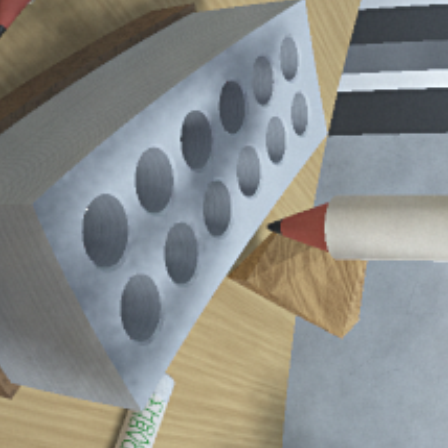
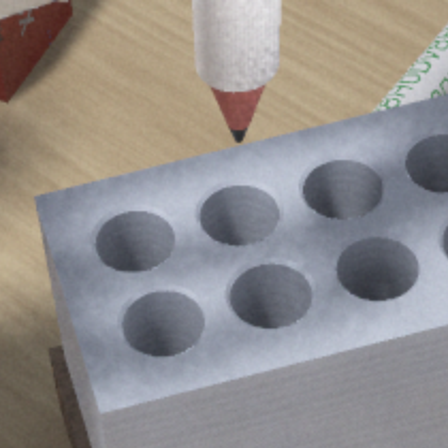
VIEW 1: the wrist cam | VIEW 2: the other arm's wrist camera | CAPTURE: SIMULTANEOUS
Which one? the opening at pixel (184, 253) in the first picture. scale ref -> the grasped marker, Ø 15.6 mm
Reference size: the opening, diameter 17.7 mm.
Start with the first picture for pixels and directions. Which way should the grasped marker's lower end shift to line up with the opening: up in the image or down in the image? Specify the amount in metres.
0.008 m down

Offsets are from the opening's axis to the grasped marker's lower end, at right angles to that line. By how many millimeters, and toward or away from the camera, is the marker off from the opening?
9 mm toward the camera.

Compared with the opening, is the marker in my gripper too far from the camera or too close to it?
It's too close to the camera.
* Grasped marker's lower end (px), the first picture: (268, 226)
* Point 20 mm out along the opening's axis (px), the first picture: (241, 255)
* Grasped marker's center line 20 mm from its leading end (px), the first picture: (339, 227)
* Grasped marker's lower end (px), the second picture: (238, 140)
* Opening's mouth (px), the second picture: (270, 293)
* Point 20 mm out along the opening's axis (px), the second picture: (271, 227)
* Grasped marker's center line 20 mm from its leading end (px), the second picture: (237, 58)
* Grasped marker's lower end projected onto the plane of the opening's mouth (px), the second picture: (241, 256)
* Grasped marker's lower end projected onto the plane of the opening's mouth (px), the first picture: (165, 226)
